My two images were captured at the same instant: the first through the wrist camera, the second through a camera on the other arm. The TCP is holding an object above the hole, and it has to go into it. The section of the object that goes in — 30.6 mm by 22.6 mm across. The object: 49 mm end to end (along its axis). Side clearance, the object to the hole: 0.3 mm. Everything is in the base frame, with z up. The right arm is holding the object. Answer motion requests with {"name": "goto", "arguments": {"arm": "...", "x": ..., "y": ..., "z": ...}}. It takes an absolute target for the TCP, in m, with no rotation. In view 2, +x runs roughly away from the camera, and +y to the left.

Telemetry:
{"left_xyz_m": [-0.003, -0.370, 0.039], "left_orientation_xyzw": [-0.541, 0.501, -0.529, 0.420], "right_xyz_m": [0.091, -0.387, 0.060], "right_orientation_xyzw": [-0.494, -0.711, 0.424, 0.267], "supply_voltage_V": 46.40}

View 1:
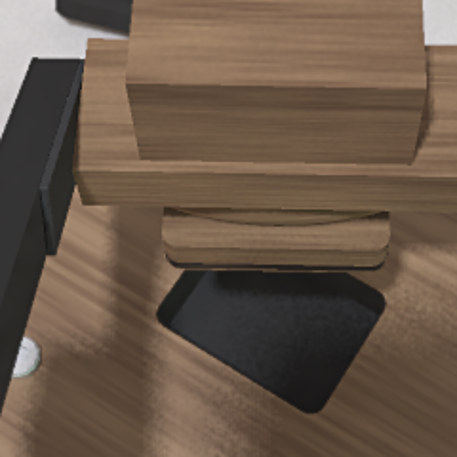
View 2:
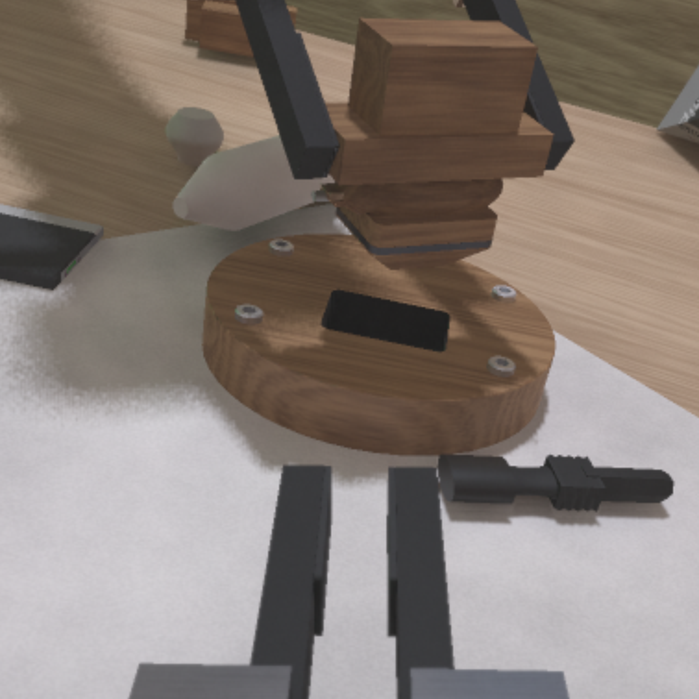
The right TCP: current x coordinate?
0.091 m

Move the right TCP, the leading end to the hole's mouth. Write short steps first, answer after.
Now at [0.091, -0.387, 0.060]
Move by [0.007, 0.001, -0.020]
x: 0.091 + 0.007 = 0.098
y: -0.387 + 0.001 = -0.386
z: 0.060 - 0.020 = 0.040
=> {"name": "goto", "arguments": {"arm": "right", "x": 0.098, "y": -0.386, "z": 0.040}}
